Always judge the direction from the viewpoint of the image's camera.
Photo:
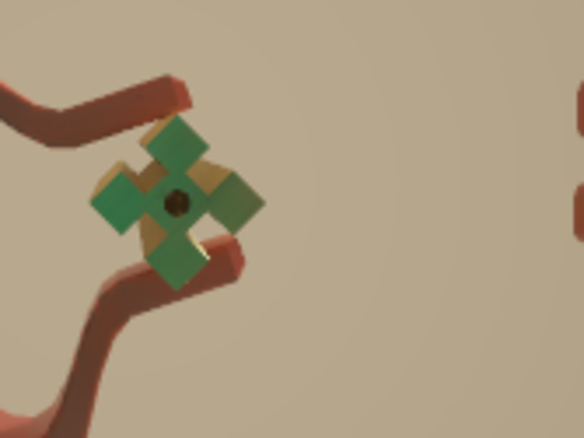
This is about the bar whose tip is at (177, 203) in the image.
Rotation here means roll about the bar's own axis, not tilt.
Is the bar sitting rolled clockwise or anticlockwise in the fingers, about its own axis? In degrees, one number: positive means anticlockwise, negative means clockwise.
26

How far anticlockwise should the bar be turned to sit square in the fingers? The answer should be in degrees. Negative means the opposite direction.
-26
